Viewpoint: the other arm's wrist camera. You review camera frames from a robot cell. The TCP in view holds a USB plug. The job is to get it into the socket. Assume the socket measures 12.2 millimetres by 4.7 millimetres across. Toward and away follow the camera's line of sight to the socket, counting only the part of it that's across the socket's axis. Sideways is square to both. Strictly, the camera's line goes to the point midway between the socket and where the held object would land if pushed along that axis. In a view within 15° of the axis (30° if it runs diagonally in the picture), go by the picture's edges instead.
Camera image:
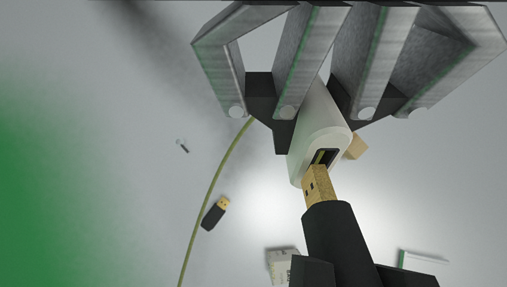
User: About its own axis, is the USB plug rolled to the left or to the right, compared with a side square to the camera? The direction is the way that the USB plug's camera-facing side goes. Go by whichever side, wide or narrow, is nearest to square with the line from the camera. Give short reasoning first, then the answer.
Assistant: Across its tip, its midline runs from [304, 173] to [318, 173]
Square to the camera, that would run from [304, 174] to [318, 171]
So it's rolled about 25° to the right
So: Right
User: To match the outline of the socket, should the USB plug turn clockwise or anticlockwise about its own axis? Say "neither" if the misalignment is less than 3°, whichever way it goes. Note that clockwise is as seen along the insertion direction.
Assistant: neither
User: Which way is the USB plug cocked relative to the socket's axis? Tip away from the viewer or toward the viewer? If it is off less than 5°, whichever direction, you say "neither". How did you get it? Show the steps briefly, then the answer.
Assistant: If it were straight, the USB plug would be seen about 61° from end-on
It's seen about 64° from end-on
Its back end leans 64 - 61 = 3° away from the viewer, so its tip points toward the viewer
So: neither
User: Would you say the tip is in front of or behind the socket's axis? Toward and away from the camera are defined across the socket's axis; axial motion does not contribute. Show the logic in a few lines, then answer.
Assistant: Tip at [311, 173], socket at [321, 162]
Gap along the axis ≈ 1.9 mm
Pushed straight in, it lands at [310, 168]
Its miss has a component of 3.7 px away from the viewer
Scale that way ≈ 1.62 px/mm
Offset = 3.7 / 1.62 = 2.3 mm
So: Behind
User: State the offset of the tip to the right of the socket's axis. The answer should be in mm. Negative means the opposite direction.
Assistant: -3.9
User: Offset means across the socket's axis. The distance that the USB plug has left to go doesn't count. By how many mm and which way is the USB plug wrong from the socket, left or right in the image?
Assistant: 3.9 mm left
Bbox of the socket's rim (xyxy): [308, 150, 336, 172]
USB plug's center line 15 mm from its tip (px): [325, 221]
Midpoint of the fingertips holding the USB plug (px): [347, 262]
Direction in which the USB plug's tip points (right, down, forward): [-0.02, -0.78, 0.62]
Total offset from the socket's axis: 4.5 mm
